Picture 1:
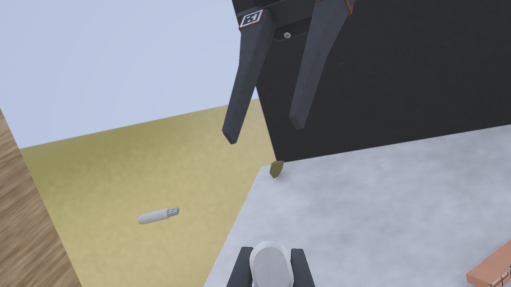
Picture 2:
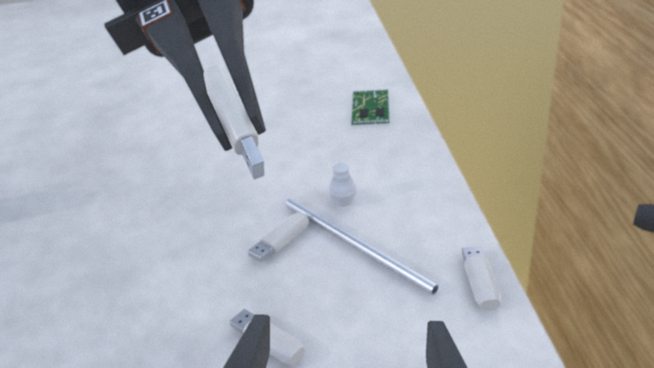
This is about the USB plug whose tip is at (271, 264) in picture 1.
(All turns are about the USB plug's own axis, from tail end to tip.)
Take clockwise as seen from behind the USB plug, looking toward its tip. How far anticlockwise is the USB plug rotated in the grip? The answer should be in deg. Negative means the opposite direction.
14
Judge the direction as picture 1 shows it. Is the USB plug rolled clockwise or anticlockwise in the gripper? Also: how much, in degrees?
Anticlockwise, 14°
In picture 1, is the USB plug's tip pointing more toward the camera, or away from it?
Away
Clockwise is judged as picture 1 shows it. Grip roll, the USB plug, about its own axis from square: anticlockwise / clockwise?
Anticlockwise
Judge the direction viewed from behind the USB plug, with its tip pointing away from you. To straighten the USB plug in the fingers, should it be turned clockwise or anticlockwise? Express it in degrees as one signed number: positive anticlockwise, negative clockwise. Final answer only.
-14
